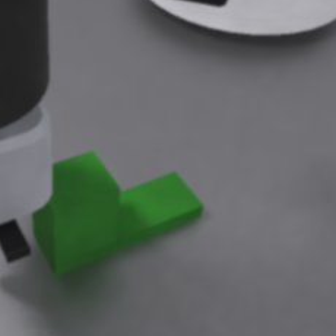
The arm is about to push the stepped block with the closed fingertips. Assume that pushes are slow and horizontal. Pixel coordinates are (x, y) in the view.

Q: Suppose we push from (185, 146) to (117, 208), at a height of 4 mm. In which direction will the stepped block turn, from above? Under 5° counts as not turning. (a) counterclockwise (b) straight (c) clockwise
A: c
